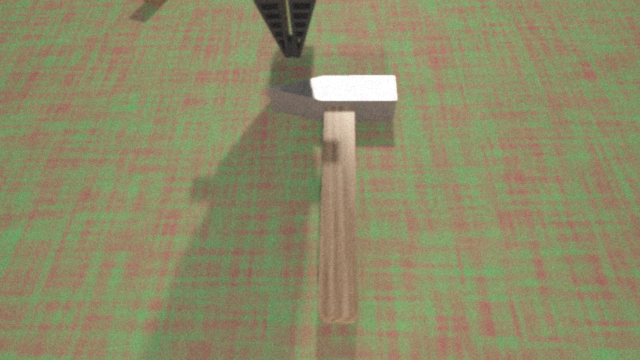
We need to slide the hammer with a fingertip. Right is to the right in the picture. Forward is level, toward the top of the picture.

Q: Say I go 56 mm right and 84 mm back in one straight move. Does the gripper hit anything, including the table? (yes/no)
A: yes
